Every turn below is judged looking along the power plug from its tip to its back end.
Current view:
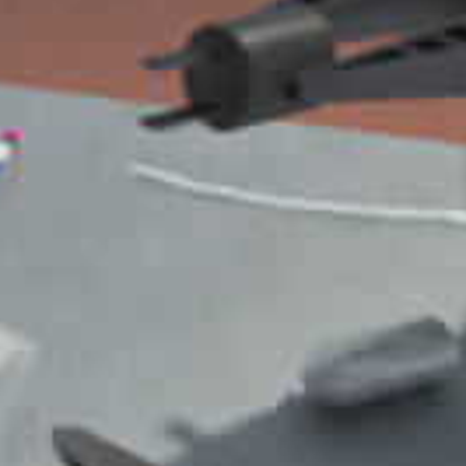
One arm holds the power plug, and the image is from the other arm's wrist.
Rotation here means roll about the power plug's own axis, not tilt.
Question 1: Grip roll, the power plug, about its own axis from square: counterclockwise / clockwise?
counterclockwise

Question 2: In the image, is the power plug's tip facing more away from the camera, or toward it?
toward
